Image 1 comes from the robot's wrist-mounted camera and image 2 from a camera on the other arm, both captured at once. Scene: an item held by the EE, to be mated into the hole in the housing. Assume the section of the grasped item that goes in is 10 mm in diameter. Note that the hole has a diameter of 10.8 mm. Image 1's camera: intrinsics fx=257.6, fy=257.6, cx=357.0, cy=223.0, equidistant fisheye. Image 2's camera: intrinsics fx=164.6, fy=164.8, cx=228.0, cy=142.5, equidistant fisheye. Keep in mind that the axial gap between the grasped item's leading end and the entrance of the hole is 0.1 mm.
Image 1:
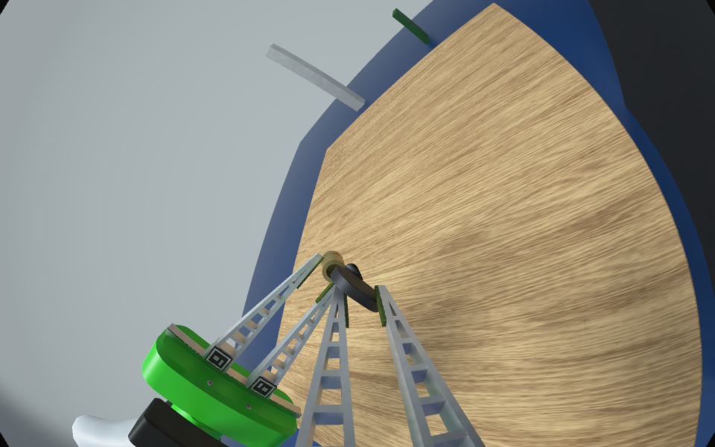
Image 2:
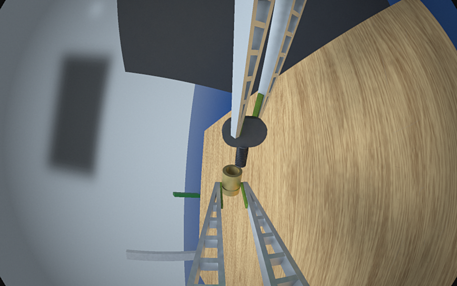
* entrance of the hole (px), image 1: (334,271)
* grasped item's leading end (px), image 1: (350,269)
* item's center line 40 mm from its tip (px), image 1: (361,296)
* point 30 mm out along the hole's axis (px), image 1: (338,290)
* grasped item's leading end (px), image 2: (240,164)
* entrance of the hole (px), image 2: (232,170)
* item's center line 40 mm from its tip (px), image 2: (246,120)
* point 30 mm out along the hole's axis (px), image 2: (236,137)
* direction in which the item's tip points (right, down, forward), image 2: [-0.07, 0.87, 0.50]
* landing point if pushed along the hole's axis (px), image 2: (240,164)
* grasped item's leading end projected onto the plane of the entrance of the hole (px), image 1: (350,269)

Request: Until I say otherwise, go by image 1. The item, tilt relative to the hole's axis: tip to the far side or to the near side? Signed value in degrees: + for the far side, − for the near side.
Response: 0

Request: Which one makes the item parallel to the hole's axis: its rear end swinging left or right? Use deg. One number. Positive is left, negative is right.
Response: 0

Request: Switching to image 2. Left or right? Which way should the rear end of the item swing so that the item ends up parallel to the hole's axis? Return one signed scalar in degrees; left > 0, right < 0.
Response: 0
